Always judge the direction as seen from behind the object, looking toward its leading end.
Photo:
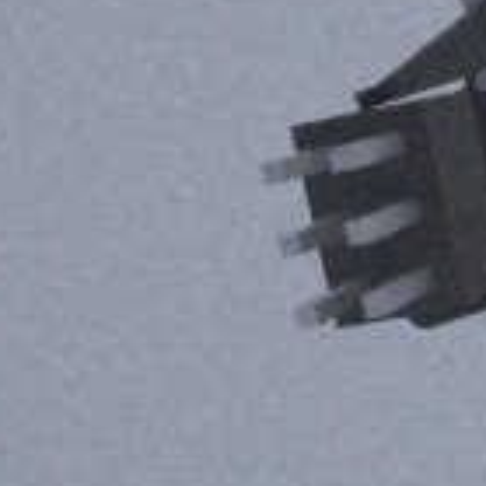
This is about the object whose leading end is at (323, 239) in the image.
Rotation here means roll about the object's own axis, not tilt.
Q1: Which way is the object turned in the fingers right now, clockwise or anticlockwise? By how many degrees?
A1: Anticlockwise, 7 degrees

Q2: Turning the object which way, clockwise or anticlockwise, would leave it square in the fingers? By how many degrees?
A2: Clockwise, 7 degrees
